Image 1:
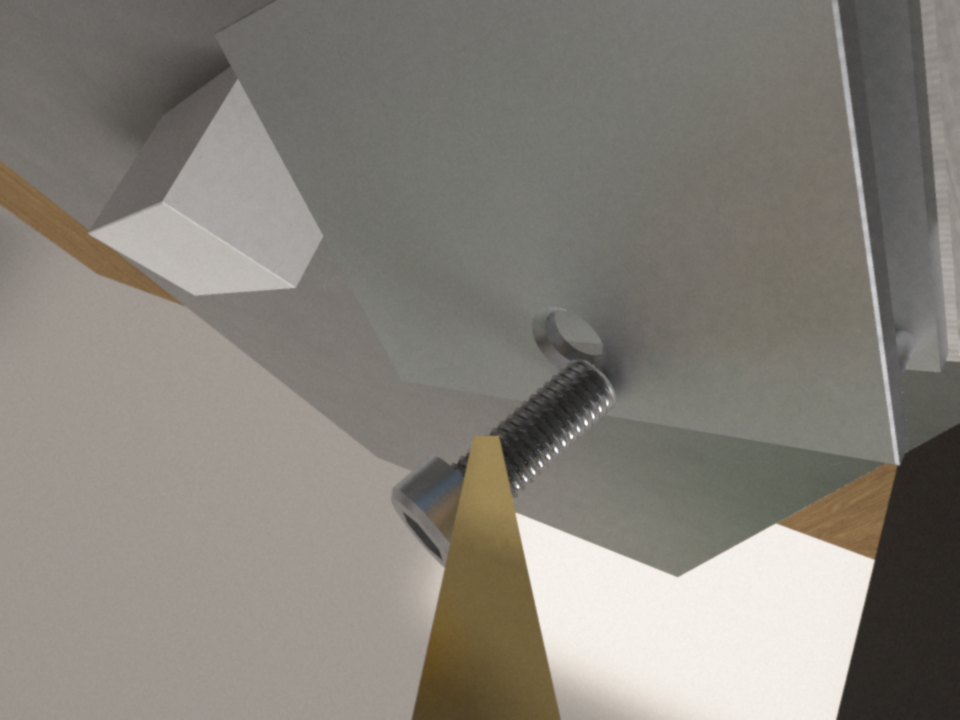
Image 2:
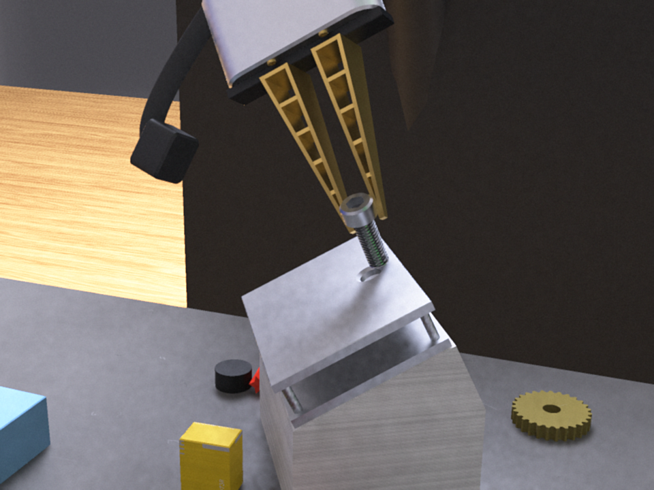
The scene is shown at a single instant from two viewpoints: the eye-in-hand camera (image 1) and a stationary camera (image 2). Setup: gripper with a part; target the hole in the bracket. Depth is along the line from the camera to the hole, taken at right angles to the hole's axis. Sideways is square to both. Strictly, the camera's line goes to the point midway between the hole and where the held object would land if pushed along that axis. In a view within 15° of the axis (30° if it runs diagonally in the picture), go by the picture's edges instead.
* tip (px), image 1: x=593, y=382
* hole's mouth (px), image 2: x=369, y=272
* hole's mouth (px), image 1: x=567, y=343

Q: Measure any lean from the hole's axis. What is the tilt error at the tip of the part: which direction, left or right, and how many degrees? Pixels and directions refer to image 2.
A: Left, 3.1°

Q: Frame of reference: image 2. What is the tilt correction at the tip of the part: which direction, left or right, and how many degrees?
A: Right, 3.1°
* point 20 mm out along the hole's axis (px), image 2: x=354, y=242
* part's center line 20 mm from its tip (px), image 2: x=368, y=234
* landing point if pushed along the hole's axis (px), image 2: x=380, y=264
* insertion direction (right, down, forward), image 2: [0.42, 0.82, 0.38]

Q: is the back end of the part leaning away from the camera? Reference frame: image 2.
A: no

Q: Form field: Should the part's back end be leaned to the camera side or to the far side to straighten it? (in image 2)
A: The back end should be leaned 12.0° to the far side.
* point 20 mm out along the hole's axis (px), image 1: x=504, y=411
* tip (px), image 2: x=379, y=262
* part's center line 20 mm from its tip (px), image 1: x=517, y=451
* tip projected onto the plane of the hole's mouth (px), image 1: x=596, y=378

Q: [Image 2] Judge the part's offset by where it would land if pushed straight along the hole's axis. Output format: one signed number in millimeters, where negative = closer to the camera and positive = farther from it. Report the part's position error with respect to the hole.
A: 4

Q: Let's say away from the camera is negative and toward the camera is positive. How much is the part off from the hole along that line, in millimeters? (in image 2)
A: -4 mm
